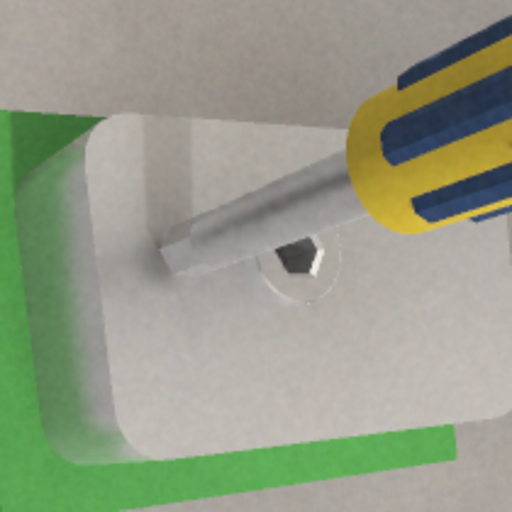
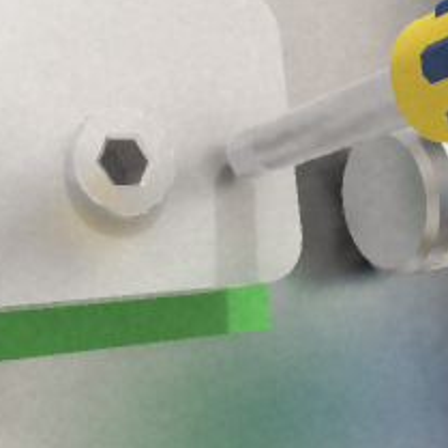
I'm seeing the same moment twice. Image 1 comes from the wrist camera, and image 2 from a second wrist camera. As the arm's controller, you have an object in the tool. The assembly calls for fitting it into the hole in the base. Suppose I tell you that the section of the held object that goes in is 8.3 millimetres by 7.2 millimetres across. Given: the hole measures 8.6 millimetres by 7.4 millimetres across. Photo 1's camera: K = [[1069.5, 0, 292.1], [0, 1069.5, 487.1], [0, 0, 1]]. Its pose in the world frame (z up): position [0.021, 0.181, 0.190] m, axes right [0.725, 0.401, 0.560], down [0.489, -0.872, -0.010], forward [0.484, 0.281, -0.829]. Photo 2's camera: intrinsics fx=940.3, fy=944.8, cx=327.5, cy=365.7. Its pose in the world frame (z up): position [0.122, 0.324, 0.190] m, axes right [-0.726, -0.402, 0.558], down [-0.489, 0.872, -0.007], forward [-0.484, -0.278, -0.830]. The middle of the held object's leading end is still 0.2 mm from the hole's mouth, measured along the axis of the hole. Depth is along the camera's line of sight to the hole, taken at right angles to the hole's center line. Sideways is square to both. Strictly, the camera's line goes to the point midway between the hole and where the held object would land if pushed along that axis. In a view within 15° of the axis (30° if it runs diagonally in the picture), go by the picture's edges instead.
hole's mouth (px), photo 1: (299, 249)
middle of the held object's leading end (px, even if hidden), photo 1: (182, 252)
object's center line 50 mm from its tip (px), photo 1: (389, 168)
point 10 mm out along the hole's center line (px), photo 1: (335, 237)
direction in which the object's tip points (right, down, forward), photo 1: [-0.56, 0.01, 0.83]
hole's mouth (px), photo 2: (126, 161)
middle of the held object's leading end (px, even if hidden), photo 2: (244, 157)
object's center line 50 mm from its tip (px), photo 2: (427, 85)
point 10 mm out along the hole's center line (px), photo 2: (150, 148)
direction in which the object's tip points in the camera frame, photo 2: [-0.56, 0.01, 0.83]
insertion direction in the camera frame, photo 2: [-0.56, 0.01, 0.83]
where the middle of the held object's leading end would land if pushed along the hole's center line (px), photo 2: (244, 157)
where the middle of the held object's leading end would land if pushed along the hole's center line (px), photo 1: (181, 253)
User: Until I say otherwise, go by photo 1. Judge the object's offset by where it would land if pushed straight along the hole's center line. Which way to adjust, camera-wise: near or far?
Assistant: Far.
